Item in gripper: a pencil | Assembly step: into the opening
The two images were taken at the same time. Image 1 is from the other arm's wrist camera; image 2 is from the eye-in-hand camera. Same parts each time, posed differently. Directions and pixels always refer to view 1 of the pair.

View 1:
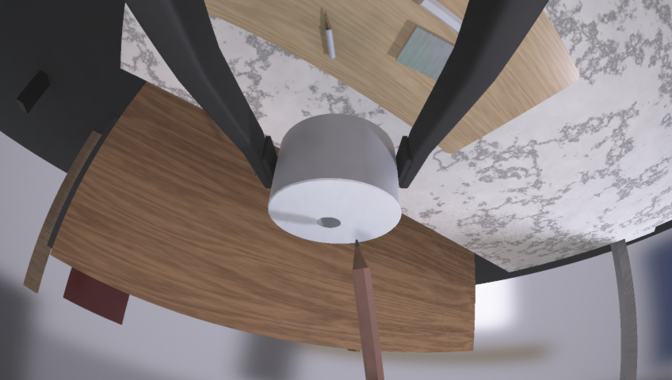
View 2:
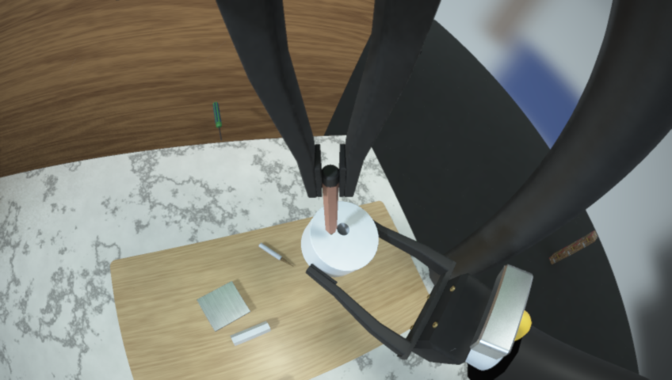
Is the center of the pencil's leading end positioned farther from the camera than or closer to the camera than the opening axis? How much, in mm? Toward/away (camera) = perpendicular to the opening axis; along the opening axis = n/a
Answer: farther, 4.9 mm
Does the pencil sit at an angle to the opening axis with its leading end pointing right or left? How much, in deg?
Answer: left, 9 degrees
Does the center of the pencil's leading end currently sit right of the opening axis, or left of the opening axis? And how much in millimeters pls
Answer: right, 11.9 mm
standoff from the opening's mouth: 5.2 mm

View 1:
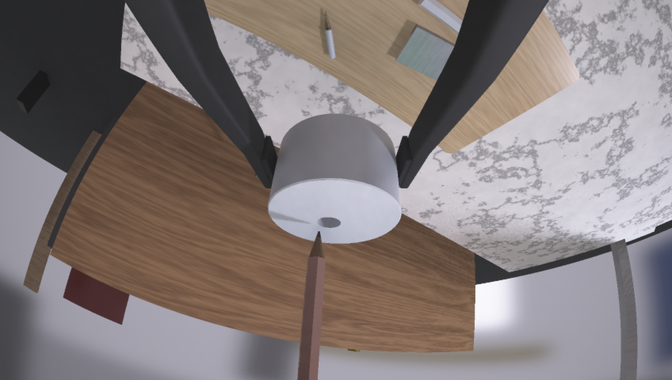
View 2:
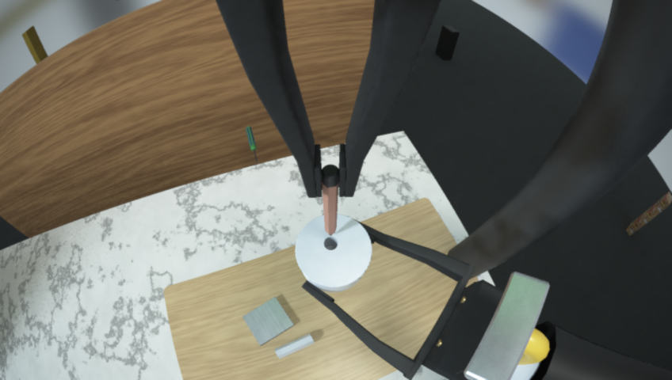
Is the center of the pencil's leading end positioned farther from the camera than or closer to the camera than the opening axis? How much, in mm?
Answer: farther, 3.3 mm
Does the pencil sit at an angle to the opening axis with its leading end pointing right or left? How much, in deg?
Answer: right, 1 degree
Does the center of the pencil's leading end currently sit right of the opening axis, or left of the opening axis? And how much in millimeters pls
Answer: left, 4.0 mm
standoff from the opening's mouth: 2.9 mm

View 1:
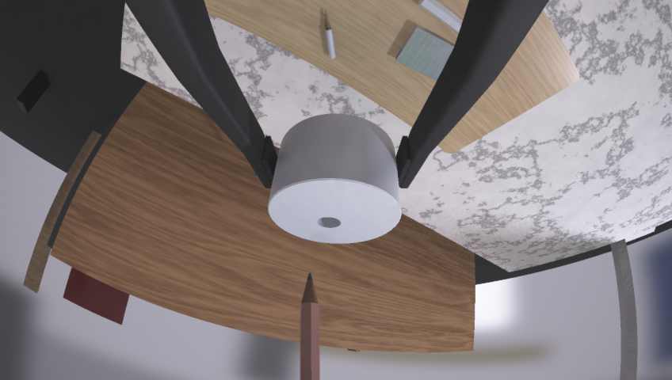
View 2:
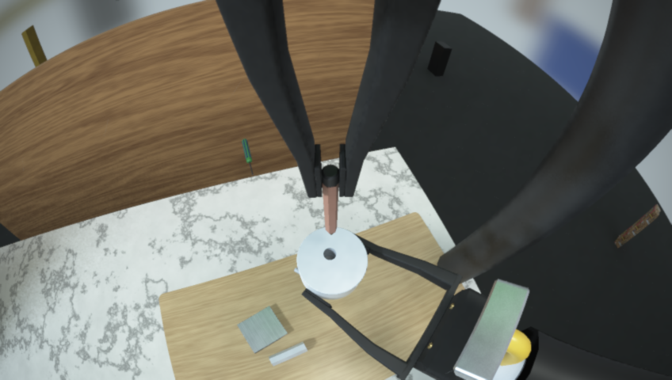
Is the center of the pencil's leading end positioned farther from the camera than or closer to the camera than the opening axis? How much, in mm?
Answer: farther, 4.8 mm
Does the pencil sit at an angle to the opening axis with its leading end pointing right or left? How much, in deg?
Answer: left, 4 degrees
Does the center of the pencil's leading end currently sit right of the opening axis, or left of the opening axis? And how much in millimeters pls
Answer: left, 6.4 mm
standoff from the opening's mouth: 21.3 mm

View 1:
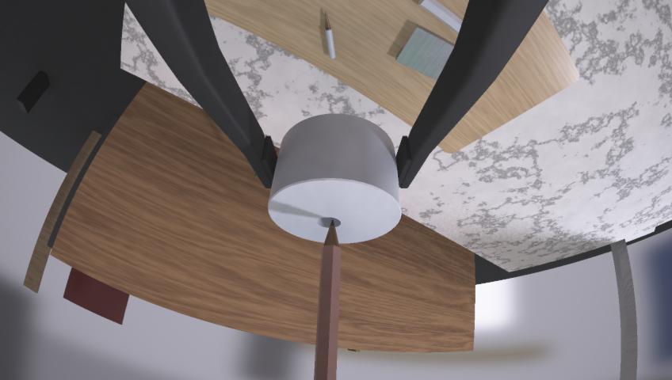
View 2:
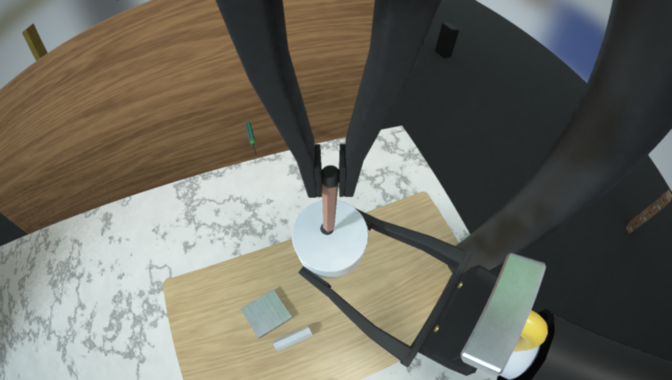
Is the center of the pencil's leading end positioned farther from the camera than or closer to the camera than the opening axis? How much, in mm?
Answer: closer, 2.6 mm
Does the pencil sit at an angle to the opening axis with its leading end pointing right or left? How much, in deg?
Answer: 0 degrees
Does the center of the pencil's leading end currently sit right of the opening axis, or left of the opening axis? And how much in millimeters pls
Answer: right, 1.5 mm
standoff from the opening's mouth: 0.2 mm

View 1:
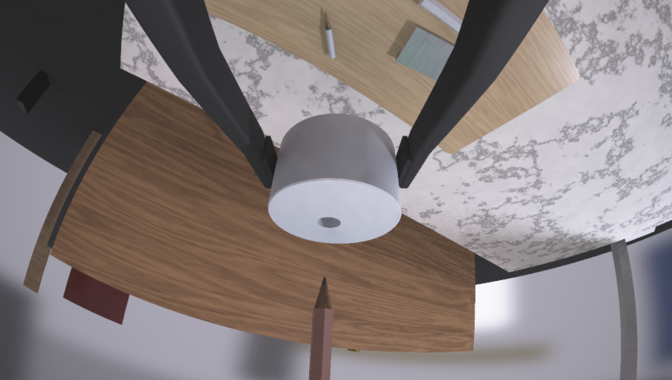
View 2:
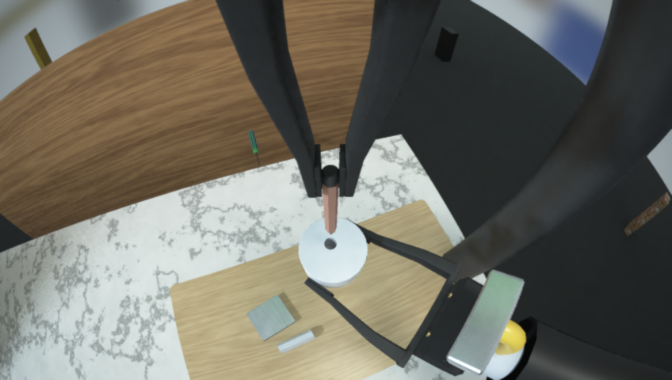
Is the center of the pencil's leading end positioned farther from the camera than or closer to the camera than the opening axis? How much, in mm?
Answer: closer, 0.4 mm
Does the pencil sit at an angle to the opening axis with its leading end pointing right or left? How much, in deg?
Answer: 0 degrees
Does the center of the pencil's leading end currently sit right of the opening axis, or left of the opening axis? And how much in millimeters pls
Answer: left, 0.4 mm
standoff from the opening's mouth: 24.0 mm
